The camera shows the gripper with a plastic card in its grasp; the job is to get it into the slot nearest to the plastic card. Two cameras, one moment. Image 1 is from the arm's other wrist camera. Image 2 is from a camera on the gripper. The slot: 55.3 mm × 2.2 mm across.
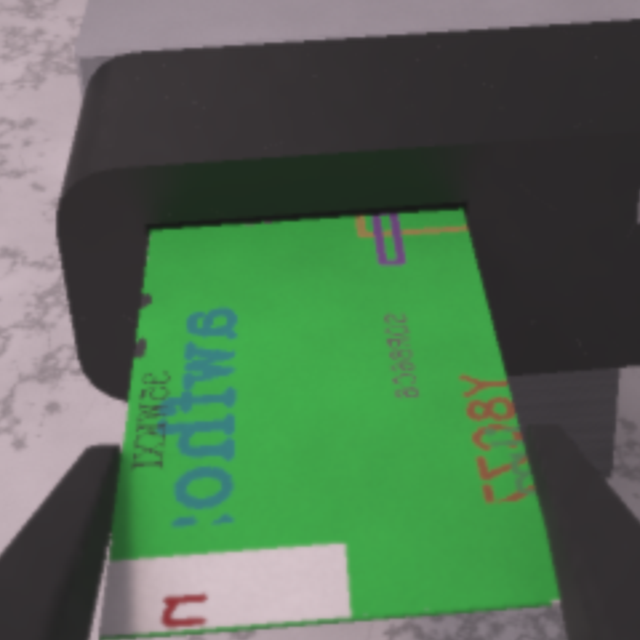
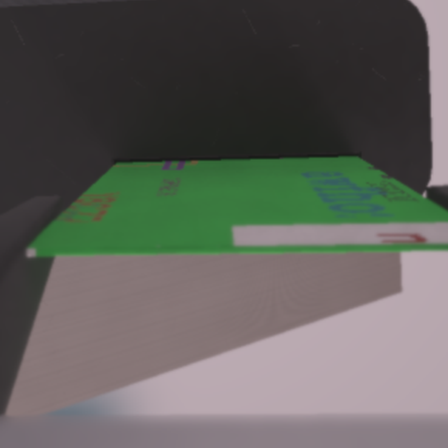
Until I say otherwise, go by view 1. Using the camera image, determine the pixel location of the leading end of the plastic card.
[307, 221]

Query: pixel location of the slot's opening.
[308, 220]

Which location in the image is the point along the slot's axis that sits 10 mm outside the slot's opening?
[310, 252]

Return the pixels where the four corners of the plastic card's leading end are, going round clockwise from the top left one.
[158, 229], [454, 209], [454, 214], [159, 234]

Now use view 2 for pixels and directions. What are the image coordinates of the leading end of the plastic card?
[234, 161]

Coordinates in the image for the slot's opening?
[234, 161]

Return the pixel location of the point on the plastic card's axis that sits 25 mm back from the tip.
[238, 176]

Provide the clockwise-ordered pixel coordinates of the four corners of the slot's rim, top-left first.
[114, 160], [357, 153], [358, 163], [114, 169]

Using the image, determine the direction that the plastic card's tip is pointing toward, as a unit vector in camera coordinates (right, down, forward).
[0.12, -0.02, 0.99]

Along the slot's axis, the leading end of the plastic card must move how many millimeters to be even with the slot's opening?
0.3 mm

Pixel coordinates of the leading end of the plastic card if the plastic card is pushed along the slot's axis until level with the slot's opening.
[234, 161]

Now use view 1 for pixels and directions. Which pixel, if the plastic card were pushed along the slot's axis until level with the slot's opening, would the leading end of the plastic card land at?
[307, 220]

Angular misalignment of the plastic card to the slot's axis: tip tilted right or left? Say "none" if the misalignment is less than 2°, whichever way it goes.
none

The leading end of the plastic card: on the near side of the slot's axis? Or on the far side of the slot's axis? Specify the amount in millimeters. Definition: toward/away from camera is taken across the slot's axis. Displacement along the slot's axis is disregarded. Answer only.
0.0 mm
